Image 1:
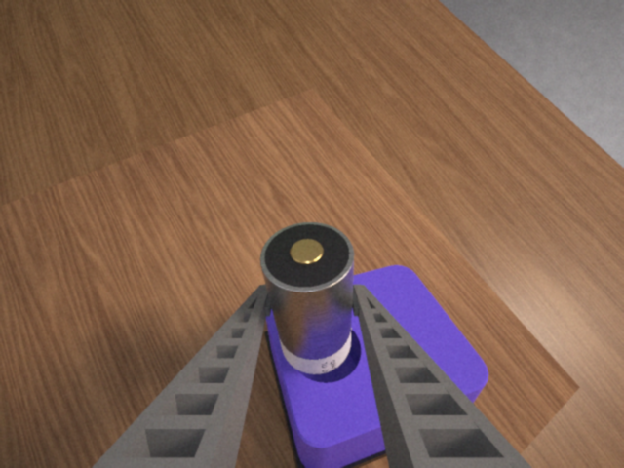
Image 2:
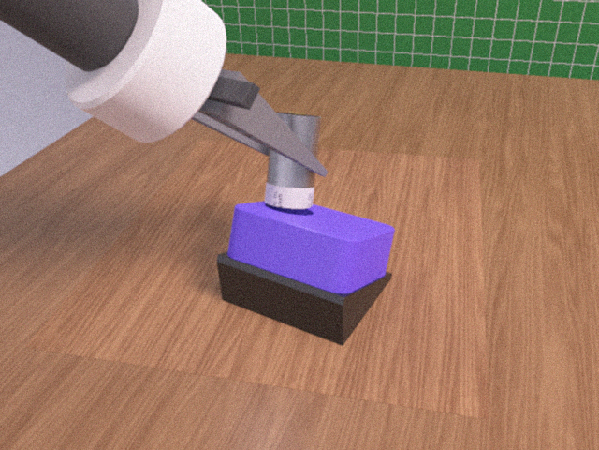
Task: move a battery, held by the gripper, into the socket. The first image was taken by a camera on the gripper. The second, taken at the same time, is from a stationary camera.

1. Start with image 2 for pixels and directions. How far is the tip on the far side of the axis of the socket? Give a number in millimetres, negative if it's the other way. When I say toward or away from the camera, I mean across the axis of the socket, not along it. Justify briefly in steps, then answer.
Image 2: tip at (288, 204), socket at (289, 208)
Image 1: tip at (315, 340), socket at (325, 347)
Let g be the gap along the axis, d the offset away from image 2's camera, and s the offset to the right in image 2
s ≈ -1.1 mm
In image 2 it looks 3.3 mm out along the axis: 0.98 g + 0.18 d = 3.3
In image 1 it looks -4.4 mm across the axis (right is positive): -0.76 d + 0.66 s = -4.4
Solving: g = 2.5 mm, d = 4.8 mm
Final answer: 4.8
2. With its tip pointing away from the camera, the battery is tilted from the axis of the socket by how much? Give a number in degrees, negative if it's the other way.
1
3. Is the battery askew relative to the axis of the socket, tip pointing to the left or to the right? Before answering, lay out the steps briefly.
Tip at (288, 204)
50 mm back along its center line: (295, 131)
If it were straight, that would be at (301, 131)
The difference has a component of 5.9 px to the left
At about 1.49 px/mm, that's 5.9 / 1.49 = 4.0 mm
Its back end leans asin(4.0 / 50) = 5° that way, so its tip points to the right
Final answer: right
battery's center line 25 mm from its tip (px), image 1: (312, 310)
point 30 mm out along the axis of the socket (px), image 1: (325, 308)
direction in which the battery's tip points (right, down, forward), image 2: [-0.10, 0.97, 0.23]
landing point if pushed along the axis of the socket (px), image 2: (287, 207)
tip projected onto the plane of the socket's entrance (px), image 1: (315, 342)
